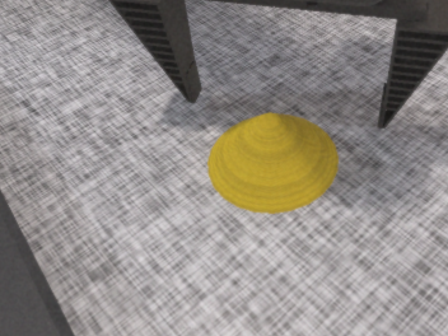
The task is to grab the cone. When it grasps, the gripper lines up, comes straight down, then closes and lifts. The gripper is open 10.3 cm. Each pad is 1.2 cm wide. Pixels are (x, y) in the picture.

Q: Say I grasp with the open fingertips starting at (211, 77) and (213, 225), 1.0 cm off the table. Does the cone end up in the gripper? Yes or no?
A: No
